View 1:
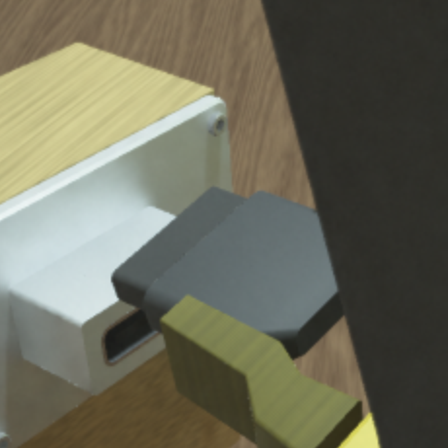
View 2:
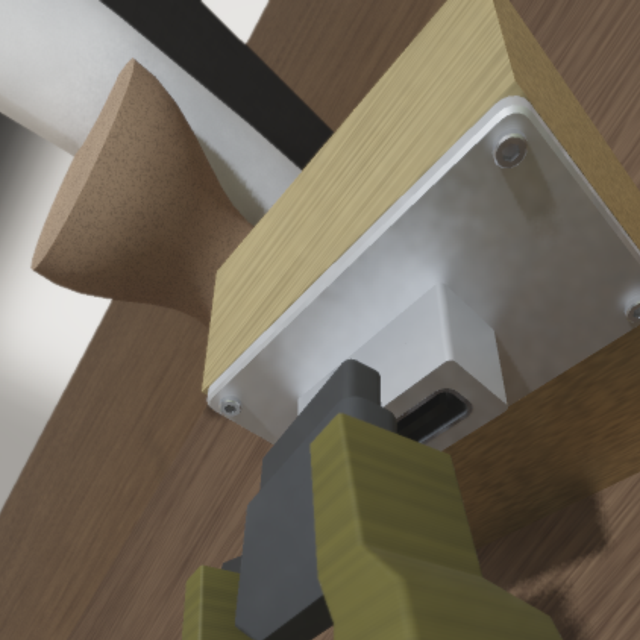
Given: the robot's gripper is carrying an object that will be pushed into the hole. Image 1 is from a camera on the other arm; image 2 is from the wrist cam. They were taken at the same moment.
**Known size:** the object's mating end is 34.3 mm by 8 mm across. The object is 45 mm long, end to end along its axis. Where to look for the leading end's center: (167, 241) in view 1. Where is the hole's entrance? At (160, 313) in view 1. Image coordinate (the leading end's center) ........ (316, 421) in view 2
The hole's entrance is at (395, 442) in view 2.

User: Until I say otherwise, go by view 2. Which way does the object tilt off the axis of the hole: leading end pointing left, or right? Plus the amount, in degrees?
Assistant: 1 deg right
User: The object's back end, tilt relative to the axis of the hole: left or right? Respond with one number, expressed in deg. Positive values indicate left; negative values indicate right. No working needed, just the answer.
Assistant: 1
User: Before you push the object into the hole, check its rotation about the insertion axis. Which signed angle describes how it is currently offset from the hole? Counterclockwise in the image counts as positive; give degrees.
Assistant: +10°
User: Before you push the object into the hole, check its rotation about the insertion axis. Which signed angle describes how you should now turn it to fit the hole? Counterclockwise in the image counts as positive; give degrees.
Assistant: -10°
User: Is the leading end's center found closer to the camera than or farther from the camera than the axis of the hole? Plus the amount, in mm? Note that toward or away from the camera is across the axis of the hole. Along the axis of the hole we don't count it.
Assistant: 14.8 mm closer
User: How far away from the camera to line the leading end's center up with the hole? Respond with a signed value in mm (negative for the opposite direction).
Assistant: 14.8
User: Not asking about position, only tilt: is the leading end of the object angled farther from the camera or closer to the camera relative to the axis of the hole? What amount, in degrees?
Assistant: 1 deg farther
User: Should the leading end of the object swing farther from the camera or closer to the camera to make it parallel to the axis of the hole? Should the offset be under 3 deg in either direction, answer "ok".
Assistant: ok
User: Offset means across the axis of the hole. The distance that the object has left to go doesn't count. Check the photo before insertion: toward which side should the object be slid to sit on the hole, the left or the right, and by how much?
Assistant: The right, 16.2 mm
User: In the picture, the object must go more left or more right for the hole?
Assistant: More right
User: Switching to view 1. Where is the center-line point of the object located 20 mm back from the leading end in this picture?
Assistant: (238, 270)
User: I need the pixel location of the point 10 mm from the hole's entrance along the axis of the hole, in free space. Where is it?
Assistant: (193, 328)
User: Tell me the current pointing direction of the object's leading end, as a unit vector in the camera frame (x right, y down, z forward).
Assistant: [-0.81, -0.38, 0.45]
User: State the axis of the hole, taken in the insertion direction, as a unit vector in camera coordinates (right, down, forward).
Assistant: [-0.81, -0.40, 0.43]
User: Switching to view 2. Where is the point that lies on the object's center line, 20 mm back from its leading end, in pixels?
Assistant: (313, 502)
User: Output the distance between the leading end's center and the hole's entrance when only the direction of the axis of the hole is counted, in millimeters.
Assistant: 6.6
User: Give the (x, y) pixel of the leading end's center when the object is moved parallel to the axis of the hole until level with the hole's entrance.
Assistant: (316, 396)
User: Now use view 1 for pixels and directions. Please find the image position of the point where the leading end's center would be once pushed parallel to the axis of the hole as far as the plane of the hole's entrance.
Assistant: (145, 232)
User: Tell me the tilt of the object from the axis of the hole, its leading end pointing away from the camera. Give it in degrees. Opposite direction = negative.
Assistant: 1
